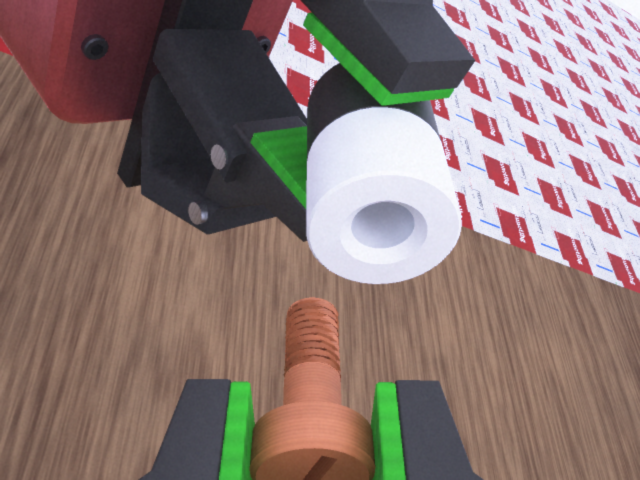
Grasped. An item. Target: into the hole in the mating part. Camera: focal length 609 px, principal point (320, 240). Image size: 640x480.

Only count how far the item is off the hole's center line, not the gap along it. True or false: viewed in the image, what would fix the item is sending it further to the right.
True
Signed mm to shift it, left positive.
-11 mm
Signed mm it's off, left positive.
11 mm
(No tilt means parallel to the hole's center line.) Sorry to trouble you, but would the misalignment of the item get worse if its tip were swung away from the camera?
Yes
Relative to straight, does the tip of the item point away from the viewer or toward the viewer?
away
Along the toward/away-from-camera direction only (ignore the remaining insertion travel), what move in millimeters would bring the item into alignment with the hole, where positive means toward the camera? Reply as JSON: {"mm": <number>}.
{"mm": 13}
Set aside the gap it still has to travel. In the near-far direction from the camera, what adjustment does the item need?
Move it nearer the camera.
